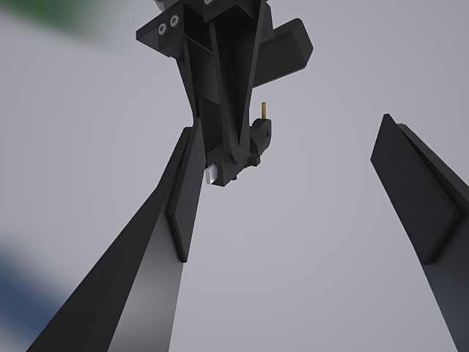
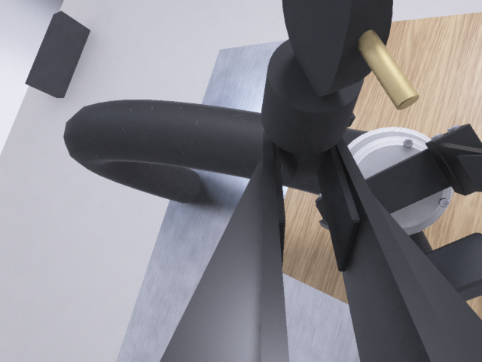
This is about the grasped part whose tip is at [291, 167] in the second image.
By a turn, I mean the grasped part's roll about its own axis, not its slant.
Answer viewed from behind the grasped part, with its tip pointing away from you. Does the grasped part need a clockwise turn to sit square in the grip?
yes
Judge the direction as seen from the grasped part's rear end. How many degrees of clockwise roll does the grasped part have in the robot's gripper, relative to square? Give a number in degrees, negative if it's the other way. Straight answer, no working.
-22
